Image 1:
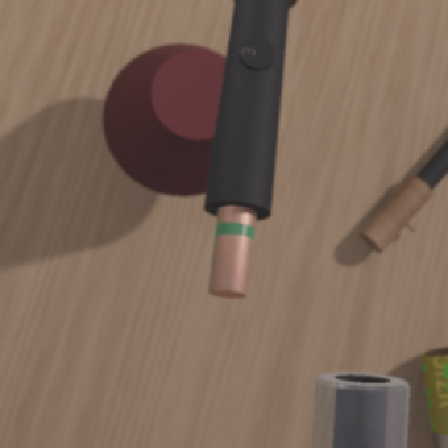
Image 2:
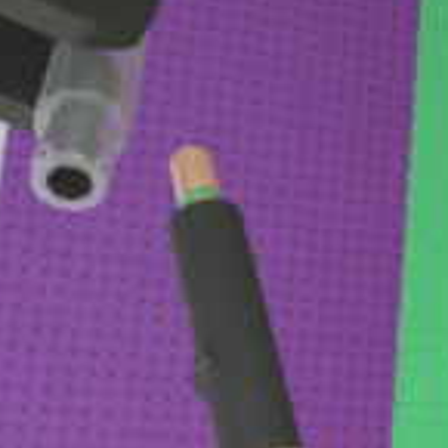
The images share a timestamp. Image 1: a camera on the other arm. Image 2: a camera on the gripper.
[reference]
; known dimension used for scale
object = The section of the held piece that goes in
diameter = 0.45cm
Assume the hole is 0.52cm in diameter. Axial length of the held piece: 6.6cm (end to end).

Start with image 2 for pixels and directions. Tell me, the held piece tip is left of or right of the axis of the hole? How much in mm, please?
Right, 13 mm

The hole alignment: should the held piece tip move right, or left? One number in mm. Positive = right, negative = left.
-13

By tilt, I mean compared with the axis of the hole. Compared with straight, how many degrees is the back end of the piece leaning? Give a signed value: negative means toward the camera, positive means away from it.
+3.7°

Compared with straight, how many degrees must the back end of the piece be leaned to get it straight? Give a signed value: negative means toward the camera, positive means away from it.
-3.7°

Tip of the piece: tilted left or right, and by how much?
Left by 13.2°

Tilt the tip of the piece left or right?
Right

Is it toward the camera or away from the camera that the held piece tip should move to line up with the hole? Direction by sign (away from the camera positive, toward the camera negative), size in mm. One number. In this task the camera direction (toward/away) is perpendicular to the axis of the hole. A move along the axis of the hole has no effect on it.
12

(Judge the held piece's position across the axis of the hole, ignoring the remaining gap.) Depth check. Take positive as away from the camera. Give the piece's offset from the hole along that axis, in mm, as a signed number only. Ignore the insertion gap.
-12

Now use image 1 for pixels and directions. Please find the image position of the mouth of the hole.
(362, 378)

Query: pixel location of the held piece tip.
(227, 294)

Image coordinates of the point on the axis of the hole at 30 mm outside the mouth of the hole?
(379, 86)

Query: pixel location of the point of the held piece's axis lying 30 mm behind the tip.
(255, 60)

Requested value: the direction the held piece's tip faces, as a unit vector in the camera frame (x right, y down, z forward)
[-0.06, 0.91, -0.40]

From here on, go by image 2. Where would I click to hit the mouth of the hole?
(69, 183)

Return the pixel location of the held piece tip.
(190, 160)

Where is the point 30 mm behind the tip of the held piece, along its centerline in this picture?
(244, 381)

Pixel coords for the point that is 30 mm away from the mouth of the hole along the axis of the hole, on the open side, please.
(24, 376)

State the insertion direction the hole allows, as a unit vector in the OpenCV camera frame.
[-0.11, -0.67, 0.73]

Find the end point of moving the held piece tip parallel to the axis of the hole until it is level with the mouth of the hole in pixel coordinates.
(193, 124)

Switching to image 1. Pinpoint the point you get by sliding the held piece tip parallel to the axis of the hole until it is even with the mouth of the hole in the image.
(222, 357)

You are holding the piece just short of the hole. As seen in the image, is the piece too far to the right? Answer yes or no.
No

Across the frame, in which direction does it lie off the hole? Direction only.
left
